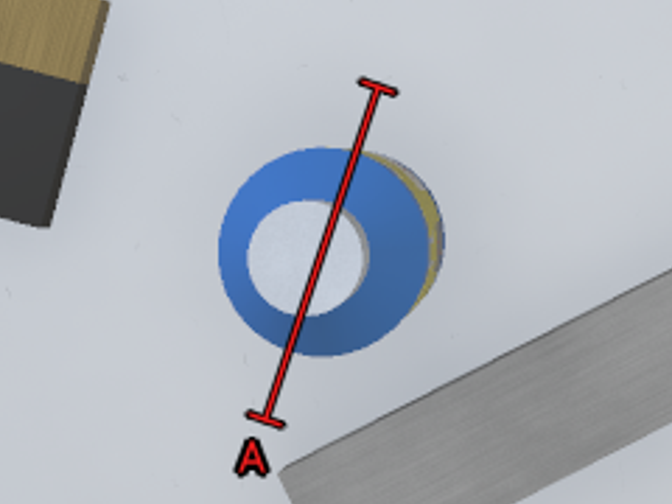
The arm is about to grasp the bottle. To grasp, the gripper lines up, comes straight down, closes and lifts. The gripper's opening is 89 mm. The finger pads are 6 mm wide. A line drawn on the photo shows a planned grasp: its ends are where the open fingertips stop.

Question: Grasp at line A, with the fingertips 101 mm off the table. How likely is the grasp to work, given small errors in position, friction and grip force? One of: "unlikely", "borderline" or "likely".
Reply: likely
